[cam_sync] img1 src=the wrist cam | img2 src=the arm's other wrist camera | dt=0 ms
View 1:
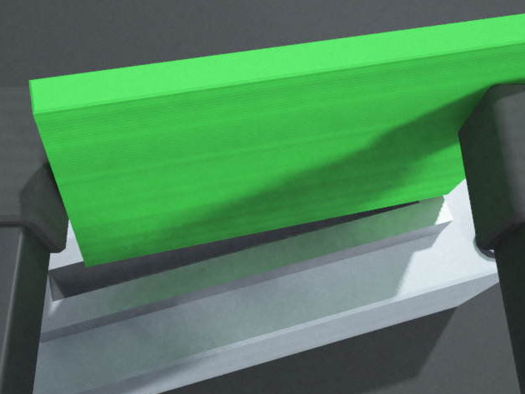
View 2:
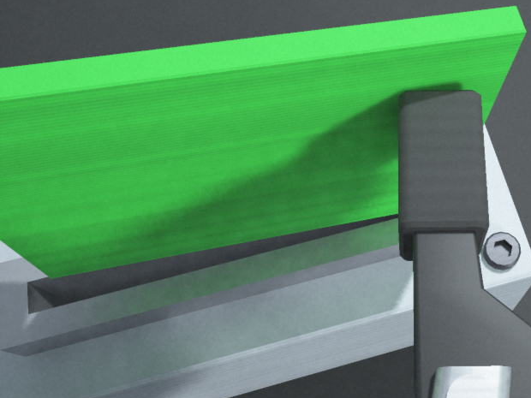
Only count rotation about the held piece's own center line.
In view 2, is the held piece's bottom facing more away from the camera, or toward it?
Away

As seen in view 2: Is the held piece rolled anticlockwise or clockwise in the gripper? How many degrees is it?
Anticlockwise, 14°

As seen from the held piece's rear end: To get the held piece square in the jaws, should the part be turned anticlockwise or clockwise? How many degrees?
Clockwise, 14°

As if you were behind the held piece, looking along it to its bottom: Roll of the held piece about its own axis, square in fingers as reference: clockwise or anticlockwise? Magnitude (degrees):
Anticlockwise, 14°
